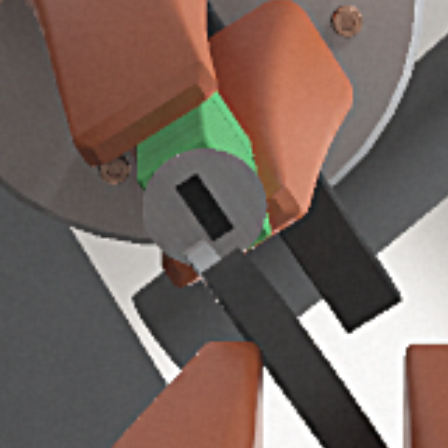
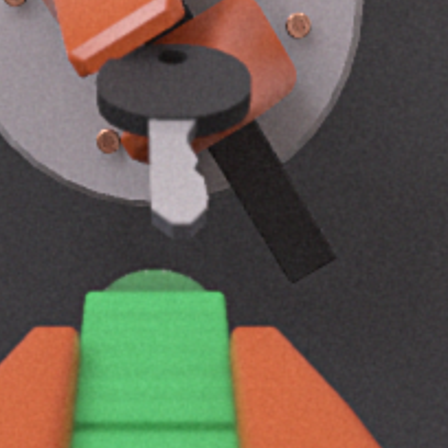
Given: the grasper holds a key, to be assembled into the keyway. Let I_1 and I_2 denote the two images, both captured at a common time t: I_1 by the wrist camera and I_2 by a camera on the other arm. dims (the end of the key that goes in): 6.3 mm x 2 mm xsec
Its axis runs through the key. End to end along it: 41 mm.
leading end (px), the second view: [181, 230]
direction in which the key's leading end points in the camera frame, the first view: [-0.29, -0.22, 0.93]
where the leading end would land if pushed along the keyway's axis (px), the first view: [193, 182]
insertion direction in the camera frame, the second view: [0.00, 0.41, -0.91]
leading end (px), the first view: [203, 262]
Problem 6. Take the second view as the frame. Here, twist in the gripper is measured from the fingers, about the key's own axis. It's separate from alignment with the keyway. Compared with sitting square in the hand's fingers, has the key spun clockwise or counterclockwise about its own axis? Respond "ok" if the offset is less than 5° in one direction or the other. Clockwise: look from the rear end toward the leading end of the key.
counterclockwise
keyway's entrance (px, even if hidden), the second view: [155, 331]
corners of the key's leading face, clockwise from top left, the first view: [187, 260], [207, 246], [219, 264], [199, 277]
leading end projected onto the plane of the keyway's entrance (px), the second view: [185, 325]
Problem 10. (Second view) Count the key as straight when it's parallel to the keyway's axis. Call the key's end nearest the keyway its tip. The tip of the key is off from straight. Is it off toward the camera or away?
away
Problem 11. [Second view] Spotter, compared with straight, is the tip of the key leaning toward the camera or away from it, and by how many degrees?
Away from the camera, 12°
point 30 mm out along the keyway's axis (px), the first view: [220, 325]
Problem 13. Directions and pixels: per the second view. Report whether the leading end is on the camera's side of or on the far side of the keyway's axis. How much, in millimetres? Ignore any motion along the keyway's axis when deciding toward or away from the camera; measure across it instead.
0.5 mm to the camera's side
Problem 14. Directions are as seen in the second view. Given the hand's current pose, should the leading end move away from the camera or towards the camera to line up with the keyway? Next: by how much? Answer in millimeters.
0.5 mm away
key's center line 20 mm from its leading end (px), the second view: [176, 136]
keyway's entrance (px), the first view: [204, 207]
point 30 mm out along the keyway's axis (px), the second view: [155, 209]
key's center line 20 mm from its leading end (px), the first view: [261, 329]
